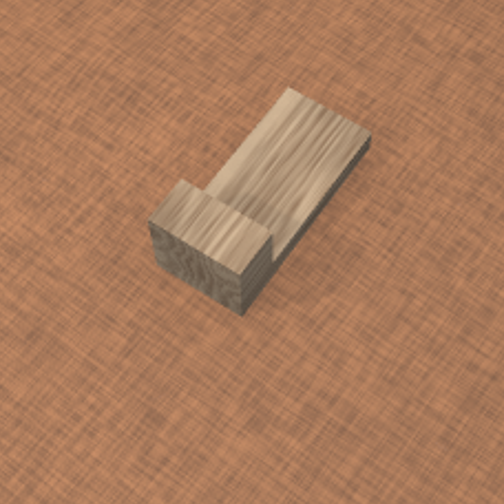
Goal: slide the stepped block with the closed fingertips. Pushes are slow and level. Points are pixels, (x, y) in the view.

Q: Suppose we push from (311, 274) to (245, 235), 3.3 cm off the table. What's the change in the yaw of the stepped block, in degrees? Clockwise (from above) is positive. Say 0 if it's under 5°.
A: 16
